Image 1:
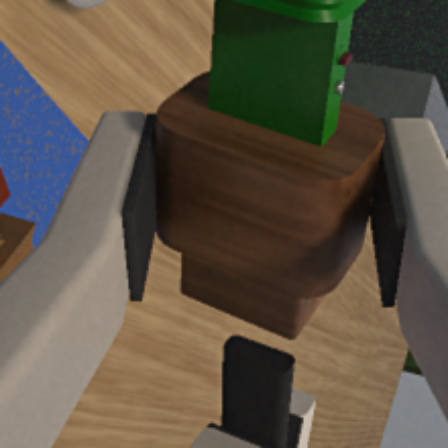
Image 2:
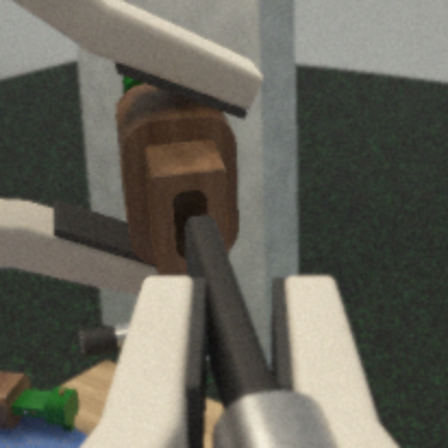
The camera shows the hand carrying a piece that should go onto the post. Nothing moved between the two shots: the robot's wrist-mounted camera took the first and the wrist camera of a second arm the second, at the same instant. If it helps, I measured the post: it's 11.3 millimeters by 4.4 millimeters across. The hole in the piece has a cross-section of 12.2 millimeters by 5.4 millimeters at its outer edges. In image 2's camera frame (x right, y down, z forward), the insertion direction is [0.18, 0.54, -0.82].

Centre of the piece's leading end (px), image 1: [253, 294]
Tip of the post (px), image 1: [258, 353]
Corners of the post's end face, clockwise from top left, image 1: [232, 332], [298, 356], [286, 375], [219, 350]
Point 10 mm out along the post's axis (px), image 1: [261, 306]
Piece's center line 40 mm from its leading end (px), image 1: [278, 46]
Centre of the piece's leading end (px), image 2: [191, 225]
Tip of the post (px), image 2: [201, 251]
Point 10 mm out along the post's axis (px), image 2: [191, 221]
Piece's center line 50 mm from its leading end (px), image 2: [159, 112]
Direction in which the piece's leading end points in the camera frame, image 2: [0.18, 0.57, -0.80]
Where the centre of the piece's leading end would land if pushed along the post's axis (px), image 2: [202, 259]
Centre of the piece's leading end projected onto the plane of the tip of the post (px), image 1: [250, 349]
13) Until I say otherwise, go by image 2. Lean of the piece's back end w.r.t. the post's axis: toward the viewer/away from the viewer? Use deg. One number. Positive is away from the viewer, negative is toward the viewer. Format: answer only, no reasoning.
-2
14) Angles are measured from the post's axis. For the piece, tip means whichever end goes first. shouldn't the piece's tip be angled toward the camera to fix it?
yes
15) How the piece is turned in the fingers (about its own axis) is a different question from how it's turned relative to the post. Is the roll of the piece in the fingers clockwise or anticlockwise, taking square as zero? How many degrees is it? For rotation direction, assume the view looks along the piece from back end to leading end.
Clockwise, 26°
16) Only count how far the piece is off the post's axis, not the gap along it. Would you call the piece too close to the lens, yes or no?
No
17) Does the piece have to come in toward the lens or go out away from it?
in
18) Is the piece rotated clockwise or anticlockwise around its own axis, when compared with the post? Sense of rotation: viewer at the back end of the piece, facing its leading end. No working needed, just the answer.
Clockwise
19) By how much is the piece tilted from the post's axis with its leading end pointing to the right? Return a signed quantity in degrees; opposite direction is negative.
-1
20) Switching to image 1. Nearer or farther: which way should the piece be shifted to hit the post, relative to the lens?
Nearer
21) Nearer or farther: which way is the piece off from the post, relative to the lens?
Farther
